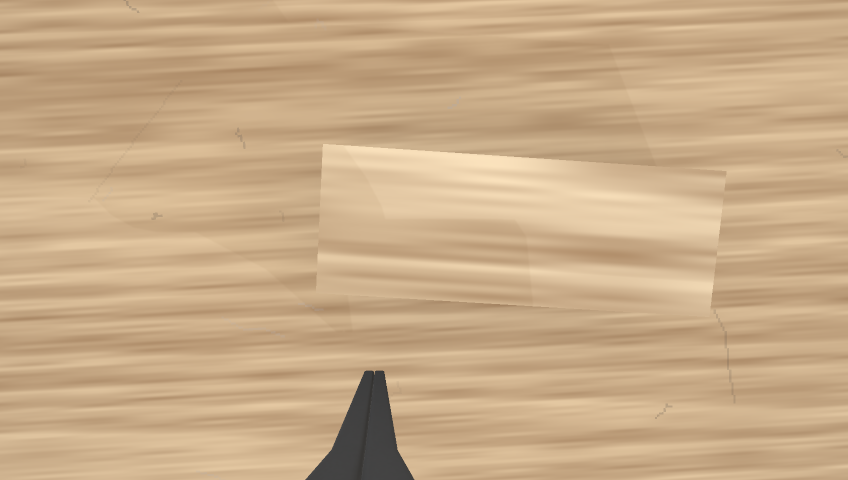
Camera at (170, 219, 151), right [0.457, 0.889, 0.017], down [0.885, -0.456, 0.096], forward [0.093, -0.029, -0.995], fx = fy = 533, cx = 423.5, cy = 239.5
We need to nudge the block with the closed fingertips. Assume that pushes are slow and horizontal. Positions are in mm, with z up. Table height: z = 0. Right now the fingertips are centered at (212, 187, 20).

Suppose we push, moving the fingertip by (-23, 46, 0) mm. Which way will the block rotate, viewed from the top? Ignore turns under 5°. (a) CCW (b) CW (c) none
b
